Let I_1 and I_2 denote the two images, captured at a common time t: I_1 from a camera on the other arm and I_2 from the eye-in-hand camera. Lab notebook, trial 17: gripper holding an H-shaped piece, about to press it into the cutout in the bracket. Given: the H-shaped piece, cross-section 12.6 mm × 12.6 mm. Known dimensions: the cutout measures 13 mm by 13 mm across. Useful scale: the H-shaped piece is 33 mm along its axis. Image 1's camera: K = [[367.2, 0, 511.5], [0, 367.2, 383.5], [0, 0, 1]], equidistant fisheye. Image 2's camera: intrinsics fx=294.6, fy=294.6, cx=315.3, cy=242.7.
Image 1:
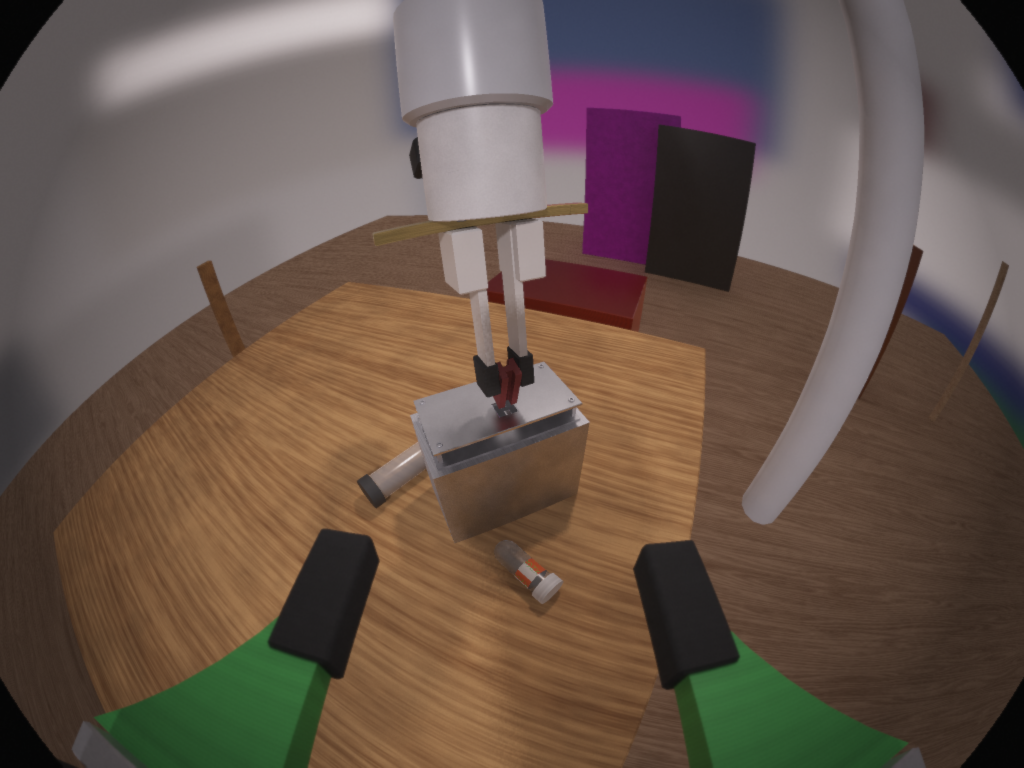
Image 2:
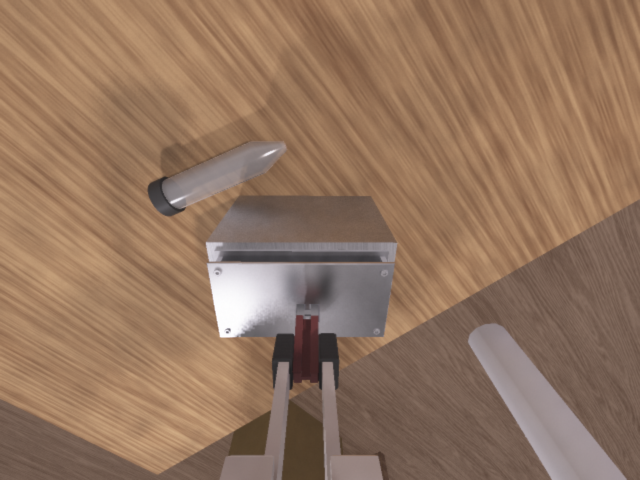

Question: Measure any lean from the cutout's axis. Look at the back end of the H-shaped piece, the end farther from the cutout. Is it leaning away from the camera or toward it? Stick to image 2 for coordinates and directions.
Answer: Away
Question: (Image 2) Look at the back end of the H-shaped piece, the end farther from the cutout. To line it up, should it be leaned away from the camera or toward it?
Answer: Toward it
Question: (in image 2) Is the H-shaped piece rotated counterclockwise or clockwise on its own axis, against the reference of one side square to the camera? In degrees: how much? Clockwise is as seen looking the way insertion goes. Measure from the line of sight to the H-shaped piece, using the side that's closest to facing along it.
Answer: counterclockwise, 1 degree
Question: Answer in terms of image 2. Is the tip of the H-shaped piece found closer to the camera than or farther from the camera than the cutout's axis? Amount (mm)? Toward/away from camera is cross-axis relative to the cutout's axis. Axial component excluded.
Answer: closer, 1 mm
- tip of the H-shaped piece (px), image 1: [504, 398]
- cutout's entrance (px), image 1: [505, 407]
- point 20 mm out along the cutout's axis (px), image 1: [503, 383]
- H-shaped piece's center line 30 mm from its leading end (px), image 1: [507, 370]
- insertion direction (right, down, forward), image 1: [0.03, 0.78, 0.63]
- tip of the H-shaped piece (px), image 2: [307, 320]
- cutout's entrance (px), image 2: [307, 313]
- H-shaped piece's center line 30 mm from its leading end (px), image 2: [305, 373]
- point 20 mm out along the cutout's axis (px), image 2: [306, 338]
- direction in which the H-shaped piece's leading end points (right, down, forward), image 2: [0.00, -0.70, 0.72]
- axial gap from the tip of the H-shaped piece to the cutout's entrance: 7 mm
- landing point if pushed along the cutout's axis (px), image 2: [307, 312]
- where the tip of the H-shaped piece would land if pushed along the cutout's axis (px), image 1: [504, 406]
